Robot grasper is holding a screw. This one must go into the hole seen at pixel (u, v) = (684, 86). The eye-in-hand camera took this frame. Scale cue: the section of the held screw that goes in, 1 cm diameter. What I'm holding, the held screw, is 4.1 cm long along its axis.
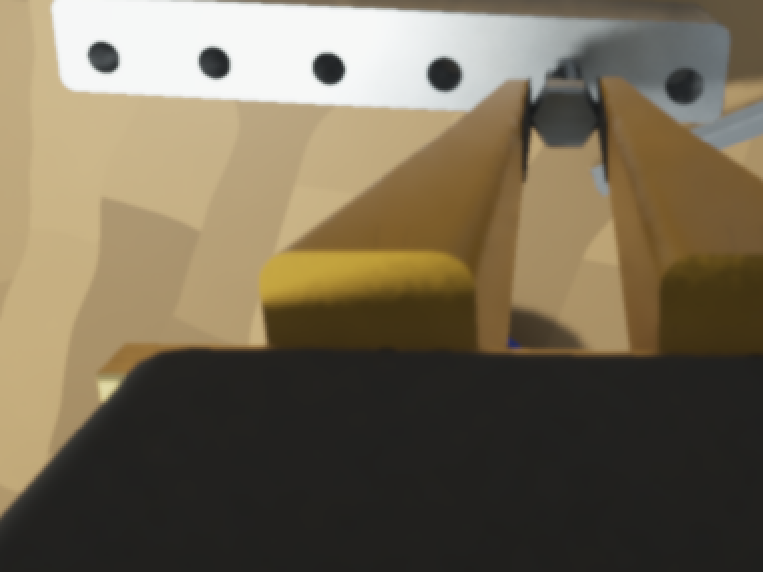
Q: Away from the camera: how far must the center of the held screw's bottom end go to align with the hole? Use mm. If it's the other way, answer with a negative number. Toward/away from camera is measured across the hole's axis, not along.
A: 15

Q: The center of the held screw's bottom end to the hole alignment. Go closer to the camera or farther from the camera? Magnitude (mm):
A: farther, 15 mm

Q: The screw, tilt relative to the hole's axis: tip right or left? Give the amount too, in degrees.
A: right, 1°
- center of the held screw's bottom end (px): (564, 73)
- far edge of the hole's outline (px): (690, 103)
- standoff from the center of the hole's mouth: 0 mm
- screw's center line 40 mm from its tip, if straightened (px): (565, 113)
